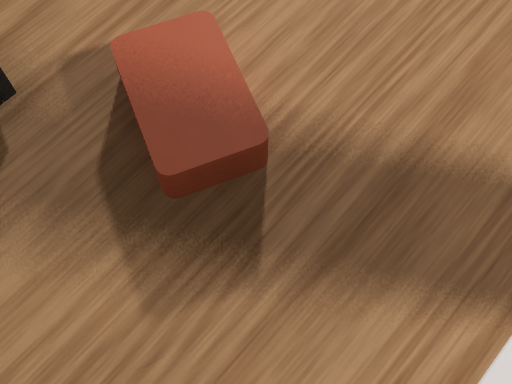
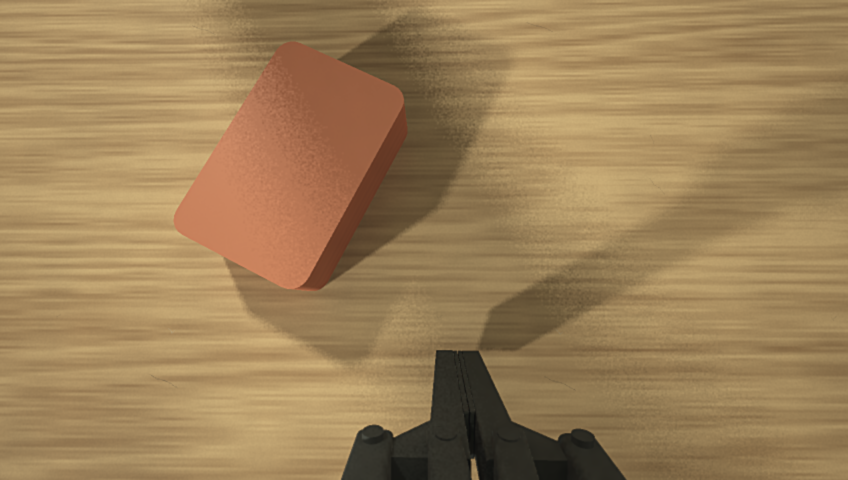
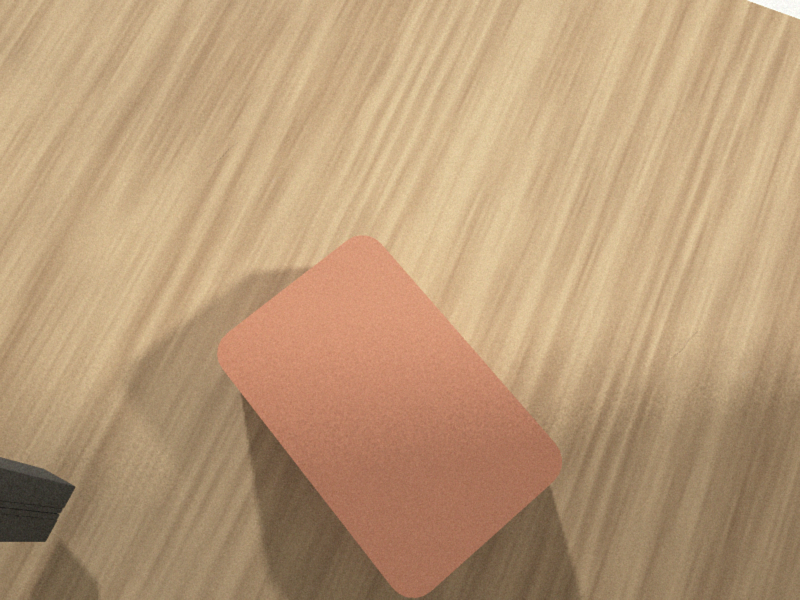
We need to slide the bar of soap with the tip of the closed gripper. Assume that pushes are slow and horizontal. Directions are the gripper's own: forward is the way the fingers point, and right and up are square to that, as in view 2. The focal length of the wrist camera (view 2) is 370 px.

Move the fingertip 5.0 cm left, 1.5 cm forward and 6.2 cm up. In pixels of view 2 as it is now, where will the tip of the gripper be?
[327, 194]

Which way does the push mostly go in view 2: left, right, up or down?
up

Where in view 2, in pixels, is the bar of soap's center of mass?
[302, 169]

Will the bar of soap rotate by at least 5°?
No.
